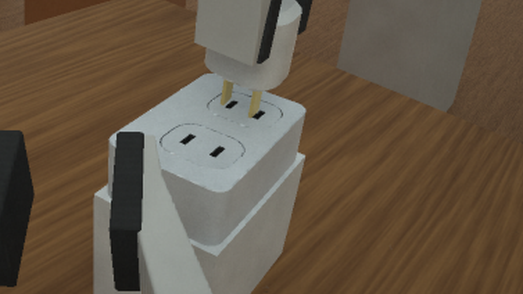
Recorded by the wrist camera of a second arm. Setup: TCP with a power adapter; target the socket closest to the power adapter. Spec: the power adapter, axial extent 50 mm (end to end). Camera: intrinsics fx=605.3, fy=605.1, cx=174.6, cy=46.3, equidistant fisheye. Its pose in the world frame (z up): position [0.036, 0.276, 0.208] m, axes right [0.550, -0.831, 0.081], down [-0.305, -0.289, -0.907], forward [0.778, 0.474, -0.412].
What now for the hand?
Swing the power adapter's upper end 8° away from the camera, pivoting on its lower end. Shift the power adapter 2.5 mm right and 5.9 mm away from the camera. Then slide it straight in.

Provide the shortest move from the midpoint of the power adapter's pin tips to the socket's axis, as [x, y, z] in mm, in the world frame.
[6.4, 0.1, 0.0]

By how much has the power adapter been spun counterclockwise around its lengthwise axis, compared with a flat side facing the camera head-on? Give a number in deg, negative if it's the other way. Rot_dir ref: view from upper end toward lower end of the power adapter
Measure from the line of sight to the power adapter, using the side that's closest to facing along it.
-23

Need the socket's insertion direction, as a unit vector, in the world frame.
[0.00, 0.00, -1.00]

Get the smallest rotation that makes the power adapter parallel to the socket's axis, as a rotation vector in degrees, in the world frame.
[-4, 7, 0]

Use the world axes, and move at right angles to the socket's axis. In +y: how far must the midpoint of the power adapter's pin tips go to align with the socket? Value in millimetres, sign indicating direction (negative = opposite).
+0.1

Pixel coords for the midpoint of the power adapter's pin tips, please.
(239, 108)

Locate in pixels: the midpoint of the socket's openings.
(245, 109)

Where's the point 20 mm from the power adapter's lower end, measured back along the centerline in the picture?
(246, 66)

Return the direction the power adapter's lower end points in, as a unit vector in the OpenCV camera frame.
[-0.08, 0.84, 0.53]

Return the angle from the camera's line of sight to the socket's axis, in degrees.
61°

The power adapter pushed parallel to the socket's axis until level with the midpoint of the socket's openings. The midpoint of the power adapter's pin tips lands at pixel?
(238, 116)

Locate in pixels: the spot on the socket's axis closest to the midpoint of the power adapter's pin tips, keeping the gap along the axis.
(246, 102)
